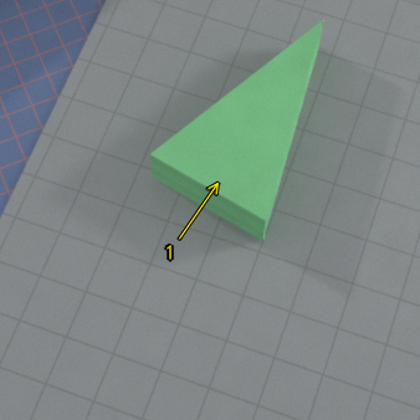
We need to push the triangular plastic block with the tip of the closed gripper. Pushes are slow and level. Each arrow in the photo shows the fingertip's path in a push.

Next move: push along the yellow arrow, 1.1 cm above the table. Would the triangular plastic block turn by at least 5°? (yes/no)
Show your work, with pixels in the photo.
The push goes from (179, 238) to (217, 183).
In the photo, it goes mostly up.
The center of mass is at (247, 140).
The push's line passes through the center of mass.
Pushing up, through the center of mass, slides it with almost no turn.
Answer: no
